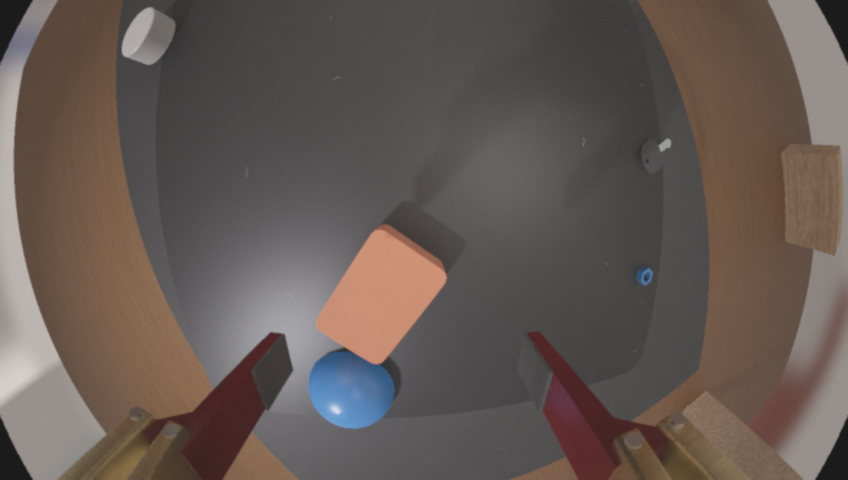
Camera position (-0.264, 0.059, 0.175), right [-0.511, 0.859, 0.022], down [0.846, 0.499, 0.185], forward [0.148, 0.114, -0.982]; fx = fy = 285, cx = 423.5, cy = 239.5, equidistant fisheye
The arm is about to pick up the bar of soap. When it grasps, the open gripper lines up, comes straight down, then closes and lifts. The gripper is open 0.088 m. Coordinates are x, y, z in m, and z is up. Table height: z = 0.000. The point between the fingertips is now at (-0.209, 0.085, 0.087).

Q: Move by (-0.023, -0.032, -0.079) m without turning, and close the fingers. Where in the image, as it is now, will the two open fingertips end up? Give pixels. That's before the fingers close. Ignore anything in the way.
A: (311, 228) and (454, 226)

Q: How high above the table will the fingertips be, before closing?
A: 0.008 m

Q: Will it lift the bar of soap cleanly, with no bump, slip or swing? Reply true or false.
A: false
